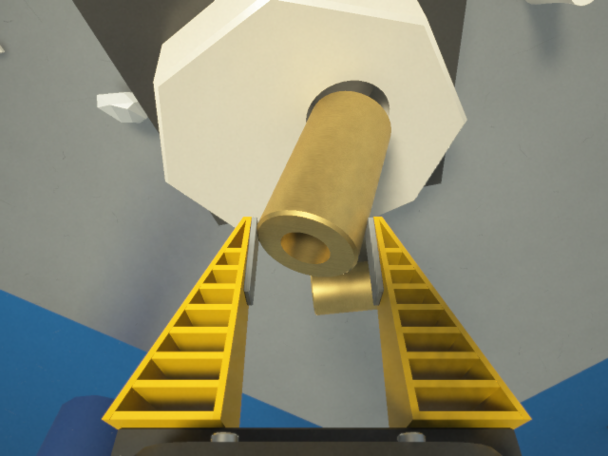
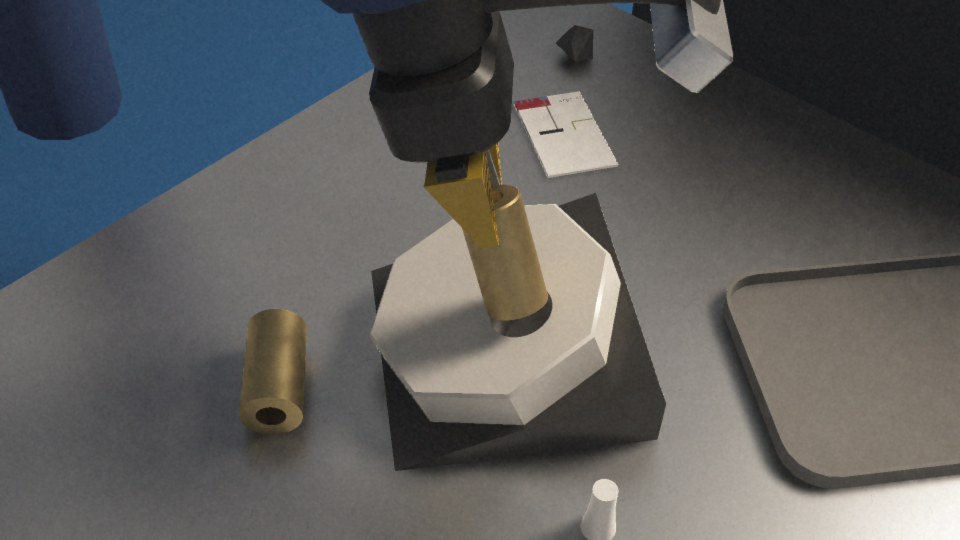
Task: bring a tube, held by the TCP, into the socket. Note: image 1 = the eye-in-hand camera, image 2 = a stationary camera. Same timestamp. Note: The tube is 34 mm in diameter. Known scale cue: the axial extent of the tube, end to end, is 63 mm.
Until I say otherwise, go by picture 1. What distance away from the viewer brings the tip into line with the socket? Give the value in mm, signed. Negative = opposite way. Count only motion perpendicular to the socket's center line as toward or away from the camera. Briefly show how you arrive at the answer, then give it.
Picture 1: tip at x=349, y=128, socket at x=347, y=117
Picture 2: tip at x=517, y=303, socket at x=520, y=310
Let g be the gap along the axis, d the offset away from picture 1's camera, and s the offset to the right in picture 1
s ≈ -0.1 mm
In picture 1 it looks 4.2 mm out along the axis: 0.64 g + 0.77 d = 4.2
In picture 2 it looks 0.0 mm across the axis (right is positive): -1.0 d - 0.09 s = 0.0
Solving: g = 6.6 mm, d = 0.0 mm
=> 0.0

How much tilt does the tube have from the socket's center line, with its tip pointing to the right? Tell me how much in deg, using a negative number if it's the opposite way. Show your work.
Tip at x=349, y=128
50 mm back along its center line: x=316, y=218
If it were straight, that would be at x=372, y=225
The difference has a component of 52.5 px to the left
At about 2.97 px/mm, that's 52.5 / 2.97 = 17.7 mm
Its back end leans asin(17.7 / 50) = 21° that way, so its tip points to the right
=> 21

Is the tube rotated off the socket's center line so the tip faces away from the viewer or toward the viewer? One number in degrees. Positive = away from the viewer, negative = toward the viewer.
8

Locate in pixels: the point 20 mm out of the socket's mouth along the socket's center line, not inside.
x=355, y=150

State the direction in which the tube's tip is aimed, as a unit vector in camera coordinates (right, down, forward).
[0.29, -0.76, 0.58]

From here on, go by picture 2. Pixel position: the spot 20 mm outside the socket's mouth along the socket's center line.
x=510, y=288

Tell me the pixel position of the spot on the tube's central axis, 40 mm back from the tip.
x=498, y=238

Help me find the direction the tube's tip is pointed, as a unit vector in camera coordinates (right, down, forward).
[0.25, 0.86, 0.44]

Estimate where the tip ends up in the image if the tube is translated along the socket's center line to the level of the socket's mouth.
x=520, y=310

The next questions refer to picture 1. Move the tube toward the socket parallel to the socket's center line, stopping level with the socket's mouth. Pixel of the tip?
x=347, y=117
